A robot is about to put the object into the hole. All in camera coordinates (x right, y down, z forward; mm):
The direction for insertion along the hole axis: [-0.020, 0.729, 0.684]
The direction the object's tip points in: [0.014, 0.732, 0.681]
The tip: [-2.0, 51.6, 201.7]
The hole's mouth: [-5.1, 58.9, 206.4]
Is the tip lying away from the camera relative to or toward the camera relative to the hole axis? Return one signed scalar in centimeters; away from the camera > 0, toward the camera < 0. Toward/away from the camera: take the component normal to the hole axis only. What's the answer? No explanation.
0.2
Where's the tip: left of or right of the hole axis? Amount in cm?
0.3 cm right
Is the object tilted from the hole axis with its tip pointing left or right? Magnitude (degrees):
2 degrees right
